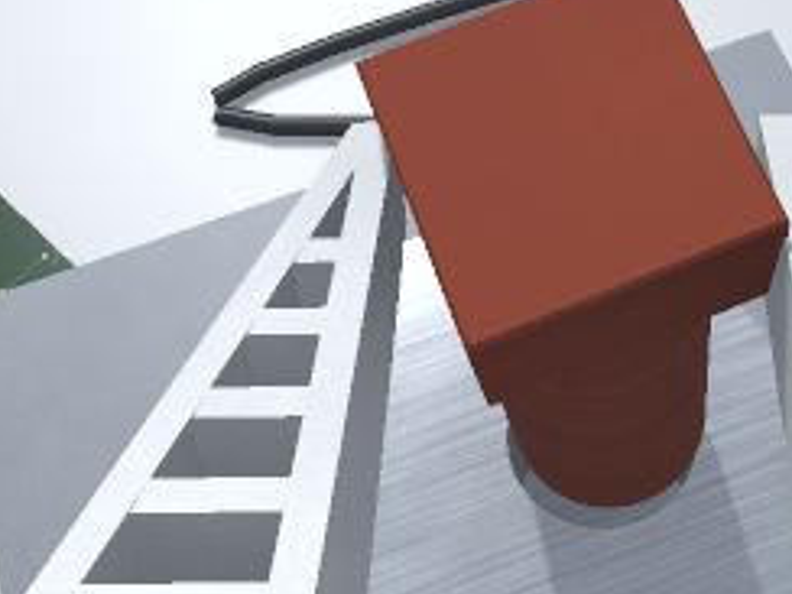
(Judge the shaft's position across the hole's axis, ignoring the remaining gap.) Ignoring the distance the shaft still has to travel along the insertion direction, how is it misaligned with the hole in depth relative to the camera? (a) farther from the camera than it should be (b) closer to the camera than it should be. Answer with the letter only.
a

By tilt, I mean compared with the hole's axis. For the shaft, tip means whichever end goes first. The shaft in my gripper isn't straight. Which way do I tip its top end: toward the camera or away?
Away from the camera.

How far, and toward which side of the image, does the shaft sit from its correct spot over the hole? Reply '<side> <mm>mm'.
right 1.1mm

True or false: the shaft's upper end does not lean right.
true
